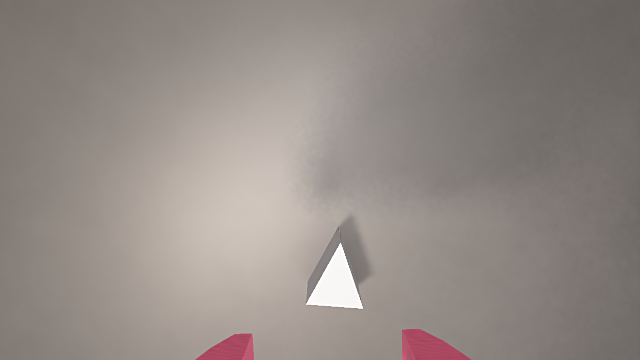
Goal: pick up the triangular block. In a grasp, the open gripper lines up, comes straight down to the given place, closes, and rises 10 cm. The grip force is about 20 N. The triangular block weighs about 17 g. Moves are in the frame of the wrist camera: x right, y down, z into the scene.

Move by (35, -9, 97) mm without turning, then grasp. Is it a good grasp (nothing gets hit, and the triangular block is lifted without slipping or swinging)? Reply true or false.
false

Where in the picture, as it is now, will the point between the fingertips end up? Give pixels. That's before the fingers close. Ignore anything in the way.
(381, 264)
